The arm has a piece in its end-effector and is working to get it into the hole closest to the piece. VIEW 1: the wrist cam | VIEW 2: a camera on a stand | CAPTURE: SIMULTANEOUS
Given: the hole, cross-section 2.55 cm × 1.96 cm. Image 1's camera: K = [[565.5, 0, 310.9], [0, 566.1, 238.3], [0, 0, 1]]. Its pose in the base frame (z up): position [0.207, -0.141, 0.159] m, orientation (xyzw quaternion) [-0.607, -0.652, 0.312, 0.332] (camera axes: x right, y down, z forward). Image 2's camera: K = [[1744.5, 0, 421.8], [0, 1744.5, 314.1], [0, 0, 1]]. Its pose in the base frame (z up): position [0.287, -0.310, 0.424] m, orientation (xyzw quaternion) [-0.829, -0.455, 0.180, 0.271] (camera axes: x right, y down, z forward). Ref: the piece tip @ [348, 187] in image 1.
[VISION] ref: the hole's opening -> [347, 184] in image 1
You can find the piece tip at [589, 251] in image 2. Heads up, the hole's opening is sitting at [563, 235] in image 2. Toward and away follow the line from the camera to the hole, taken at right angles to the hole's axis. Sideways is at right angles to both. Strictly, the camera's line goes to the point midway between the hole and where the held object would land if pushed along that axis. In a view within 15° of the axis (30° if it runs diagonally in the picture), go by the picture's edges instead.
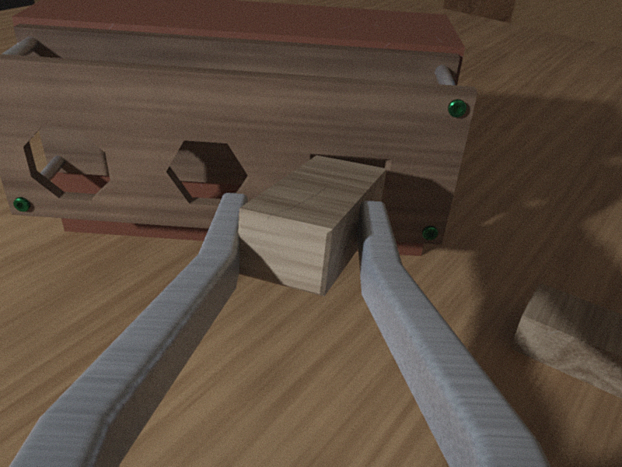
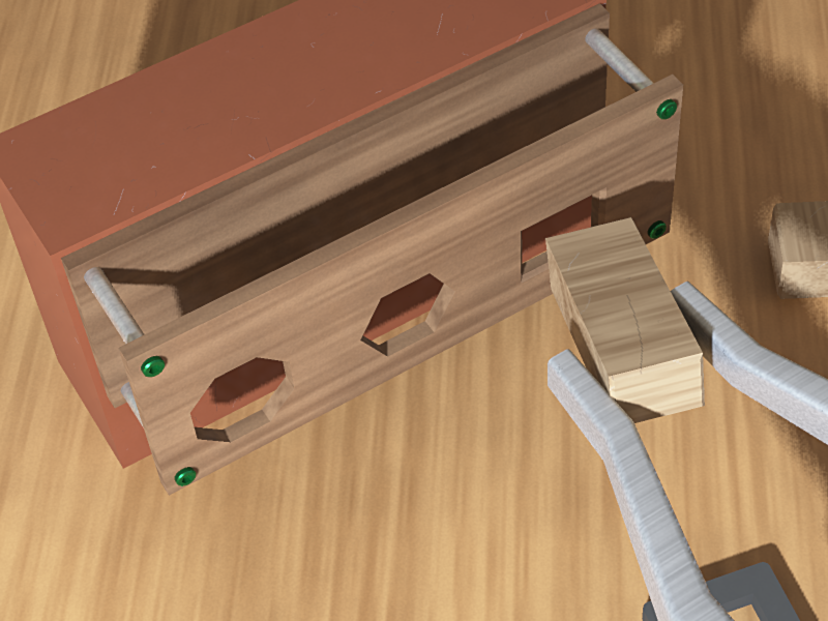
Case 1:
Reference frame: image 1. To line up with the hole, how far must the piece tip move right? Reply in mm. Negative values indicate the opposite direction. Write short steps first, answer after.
Tip at [348, 187], hole at [347, 184]
Gap along the axis ≈ 13.1 mm
Pushed straight in, it lands at [348, 167]
Its miss has a component of 0.4 px right
Scale that way ≈ 2.86 px/mm
Offset = 0.4 / 2.86 = 0.1 mm
Final answer: -0.1
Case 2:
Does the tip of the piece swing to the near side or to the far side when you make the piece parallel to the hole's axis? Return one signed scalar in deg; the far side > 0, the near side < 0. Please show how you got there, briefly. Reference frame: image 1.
Tip at [348, 187]
50 mm back along its center line: [293, 241]
If it were straight, that would be at [350, 286]
The difference has a component of 37.2 px to the near side
At about 3.1 px/mm, that's 37.2 / 3.1 = 12.0 mm
Its rear end leans asin(12.0 / 50) = 14° that way, so its tip points to the far side
Final answer: -14
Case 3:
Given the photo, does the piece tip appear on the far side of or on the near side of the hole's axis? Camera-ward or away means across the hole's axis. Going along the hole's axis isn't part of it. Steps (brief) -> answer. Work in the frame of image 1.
Image 1: tip at [348, 187], hole at [347, 184]
Image 2: tip at [589, 251], hole at [563, 235]
Let g be the gap along the axis, d the offset away from image 1's camera, and s the offset to the right in image 1
s ≈ 0.2 mm
In image 1 it looks 0.9 mm out along the axis: 0.5 g + 0.86 d = 0.9
In image 2 it looks 7.8 mm out along the axis: 0.85 g + 0.5 d + 0.18 s = 7.8
Solving: g = 12.9 mm, d = -6.5 mm
Final answer: Near side
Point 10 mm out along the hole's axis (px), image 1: [348, 199]
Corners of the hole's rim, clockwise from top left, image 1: [313, 157], [387, 162], [380, 210], [310, 205]
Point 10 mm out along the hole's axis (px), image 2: [584, 259]
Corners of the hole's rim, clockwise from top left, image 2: [524, 232], [602, 192], [600, 239], [524, 278]
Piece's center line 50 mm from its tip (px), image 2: [647, 371]
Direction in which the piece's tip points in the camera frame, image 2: [-0.21, -0.62, 0.76]
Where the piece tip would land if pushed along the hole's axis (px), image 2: [561, 220]
